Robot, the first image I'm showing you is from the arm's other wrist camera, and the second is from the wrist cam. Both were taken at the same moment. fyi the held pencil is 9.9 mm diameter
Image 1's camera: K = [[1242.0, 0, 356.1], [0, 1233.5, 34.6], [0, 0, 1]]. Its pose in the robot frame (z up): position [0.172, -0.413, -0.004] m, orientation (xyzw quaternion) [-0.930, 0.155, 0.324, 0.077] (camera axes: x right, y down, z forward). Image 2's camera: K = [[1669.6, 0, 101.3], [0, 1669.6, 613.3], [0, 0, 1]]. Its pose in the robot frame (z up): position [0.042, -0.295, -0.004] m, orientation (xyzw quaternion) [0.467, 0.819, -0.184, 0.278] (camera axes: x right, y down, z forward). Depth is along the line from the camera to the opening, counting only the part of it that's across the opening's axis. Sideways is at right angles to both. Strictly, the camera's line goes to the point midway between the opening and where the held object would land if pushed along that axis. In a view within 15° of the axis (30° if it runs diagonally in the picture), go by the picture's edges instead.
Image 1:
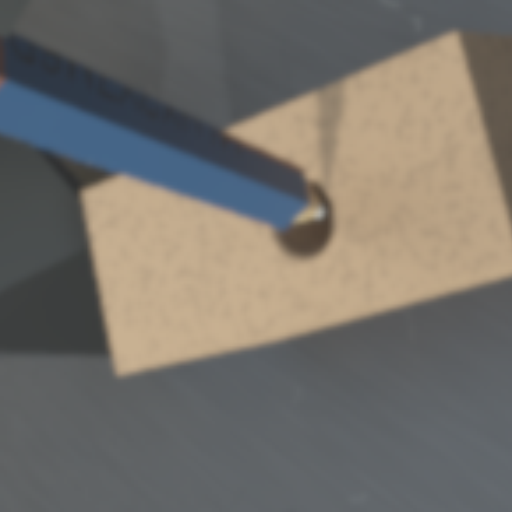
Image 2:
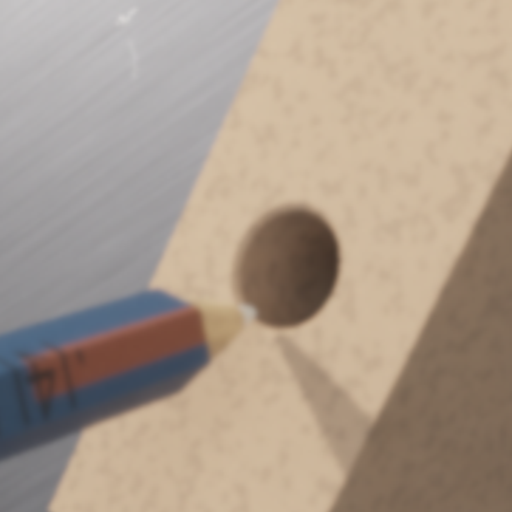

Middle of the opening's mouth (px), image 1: [300, 217]
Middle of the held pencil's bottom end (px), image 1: [320, 211]
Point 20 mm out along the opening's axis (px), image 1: [201, 228]
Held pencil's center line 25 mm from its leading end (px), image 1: [239, 178]
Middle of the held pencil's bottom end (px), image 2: [251, 312]
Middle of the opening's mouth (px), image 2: [285, 268]
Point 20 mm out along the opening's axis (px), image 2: [163, 222]
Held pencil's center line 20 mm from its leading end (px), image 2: [127, 354]
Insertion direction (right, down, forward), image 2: [0.63, 0.04, 0.78]
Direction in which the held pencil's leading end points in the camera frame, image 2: [0.62, -0.32, 0.72]
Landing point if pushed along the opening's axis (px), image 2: [260, 315]
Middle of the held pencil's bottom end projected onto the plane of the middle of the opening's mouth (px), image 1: [327, 210]
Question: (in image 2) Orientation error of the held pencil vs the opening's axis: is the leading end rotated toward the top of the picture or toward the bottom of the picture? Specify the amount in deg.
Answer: 20° up
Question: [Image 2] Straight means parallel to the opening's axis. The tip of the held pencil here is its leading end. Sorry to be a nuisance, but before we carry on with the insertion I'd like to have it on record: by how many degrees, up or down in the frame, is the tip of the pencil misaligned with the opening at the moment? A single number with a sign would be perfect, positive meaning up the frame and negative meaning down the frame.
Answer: +20°
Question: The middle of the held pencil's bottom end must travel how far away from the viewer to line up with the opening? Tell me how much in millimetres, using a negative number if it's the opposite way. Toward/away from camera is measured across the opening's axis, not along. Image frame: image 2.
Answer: -1.0
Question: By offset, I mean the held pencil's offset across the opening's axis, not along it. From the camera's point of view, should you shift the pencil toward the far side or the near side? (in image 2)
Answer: The near side
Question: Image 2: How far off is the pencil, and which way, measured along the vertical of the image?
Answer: 5.1 mm toward the bottom
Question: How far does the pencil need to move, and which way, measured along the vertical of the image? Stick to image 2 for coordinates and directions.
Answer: 5.1 mm toward the top
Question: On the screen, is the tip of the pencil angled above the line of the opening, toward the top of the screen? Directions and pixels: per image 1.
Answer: No
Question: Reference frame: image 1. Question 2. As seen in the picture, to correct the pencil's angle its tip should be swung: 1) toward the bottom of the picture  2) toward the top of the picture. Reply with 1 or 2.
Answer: 2
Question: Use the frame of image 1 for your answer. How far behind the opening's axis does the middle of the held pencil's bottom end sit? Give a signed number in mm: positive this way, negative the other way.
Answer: -5.1
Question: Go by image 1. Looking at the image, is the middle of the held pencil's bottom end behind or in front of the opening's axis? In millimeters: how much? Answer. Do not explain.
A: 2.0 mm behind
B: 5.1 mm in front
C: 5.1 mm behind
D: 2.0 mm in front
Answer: B
